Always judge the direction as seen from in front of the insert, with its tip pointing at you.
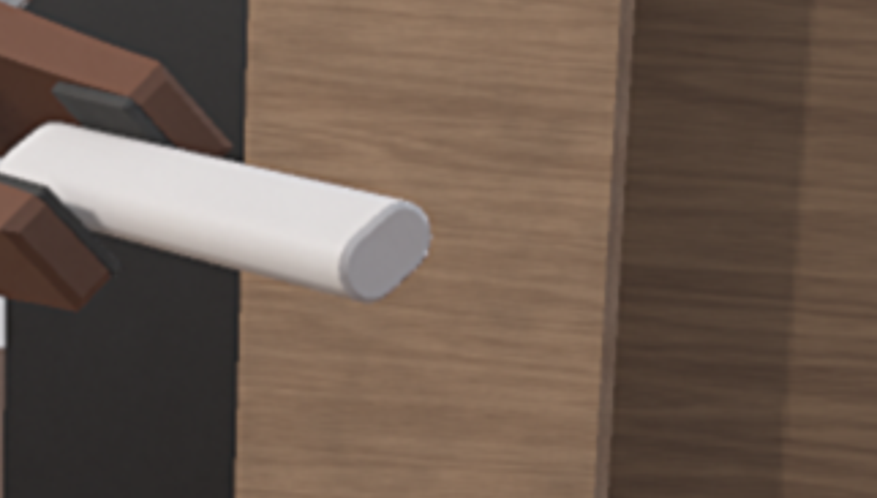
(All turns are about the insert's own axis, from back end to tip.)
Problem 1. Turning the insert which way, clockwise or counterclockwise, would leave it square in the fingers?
counterclockwise
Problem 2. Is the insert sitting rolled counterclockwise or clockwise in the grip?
clockwise
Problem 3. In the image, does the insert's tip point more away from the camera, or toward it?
toward
